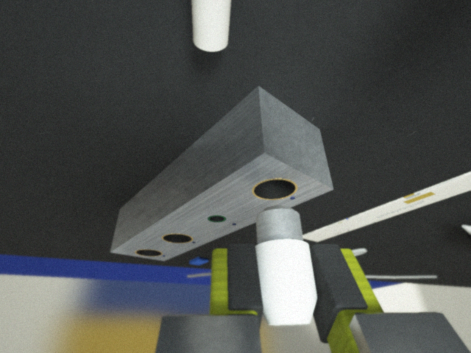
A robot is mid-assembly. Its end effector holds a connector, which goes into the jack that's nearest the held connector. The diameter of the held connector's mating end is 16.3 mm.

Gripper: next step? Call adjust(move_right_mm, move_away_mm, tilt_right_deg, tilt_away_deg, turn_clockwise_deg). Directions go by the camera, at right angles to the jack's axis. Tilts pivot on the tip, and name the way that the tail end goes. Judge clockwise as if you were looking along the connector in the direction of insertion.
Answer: adjust(0.0, 0.1, 0, 0, 0)
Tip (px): [276, 211]
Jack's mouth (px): [274, 189]
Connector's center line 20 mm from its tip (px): [282, 265]
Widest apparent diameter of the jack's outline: 42 px
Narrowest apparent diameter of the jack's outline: 19 px
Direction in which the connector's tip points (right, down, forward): [-0.02, -0.86, 0.52]
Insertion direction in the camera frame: [-0.02, -0.86, 0.52]
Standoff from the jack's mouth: 9.4 mm
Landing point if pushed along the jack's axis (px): [274, 189]
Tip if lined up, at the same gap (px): [276, 211]
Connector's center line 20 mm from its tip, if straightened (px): [282, 265]
